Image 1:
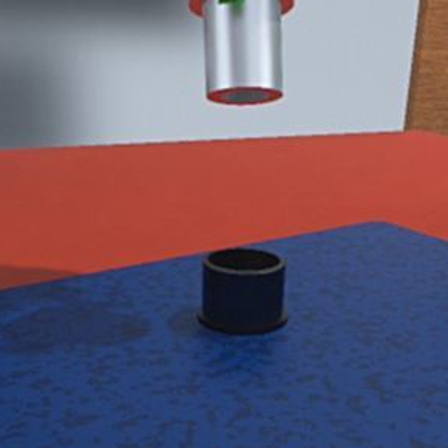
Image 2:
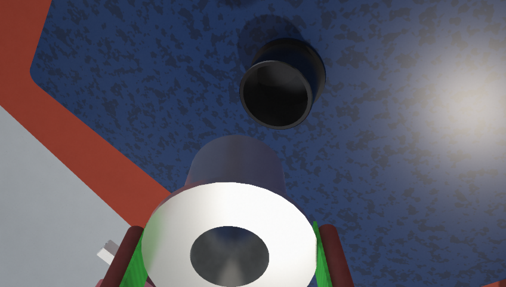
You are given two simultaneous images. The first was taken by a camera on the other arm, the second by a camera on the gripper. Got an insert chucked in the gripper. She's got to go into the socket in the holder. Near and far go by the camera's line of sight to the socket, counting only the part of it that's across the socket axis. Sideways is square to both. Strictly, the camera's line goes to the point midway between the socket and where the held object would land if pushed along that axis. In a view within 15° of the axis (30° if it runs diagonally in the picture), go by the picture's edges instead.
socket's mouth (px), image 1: x=244, y=259
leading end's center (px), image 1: x=244, y=96
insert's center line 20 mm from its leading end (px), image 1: x=242, y=37
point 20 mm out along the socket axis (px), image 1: x=245, y=208
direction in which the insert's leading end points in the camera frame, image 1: [0.03, 0.99, 0.14]
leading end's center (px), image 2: x=236, y=177
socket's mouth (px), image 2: x=274, y=97
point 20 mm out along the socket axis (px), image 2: x=261, y=119
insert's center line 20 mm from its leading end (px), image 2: x=233, y=220
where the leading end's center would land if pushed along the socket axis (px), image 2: x=284, y=93
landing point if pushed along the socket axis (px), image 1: x=240, y=255
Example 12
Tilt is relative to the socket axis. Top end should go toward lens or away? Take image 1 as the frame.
toward
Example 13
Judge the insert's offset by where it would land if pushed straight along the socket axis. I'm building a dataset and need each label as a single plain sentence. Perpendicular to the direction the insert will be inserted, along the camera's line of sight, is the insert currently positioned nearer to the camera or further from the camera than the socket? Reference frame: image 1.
It is positioned further from the camera.
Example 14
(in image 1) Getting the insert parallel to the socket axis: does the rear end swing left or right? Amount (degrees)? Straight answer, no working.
4 deg right
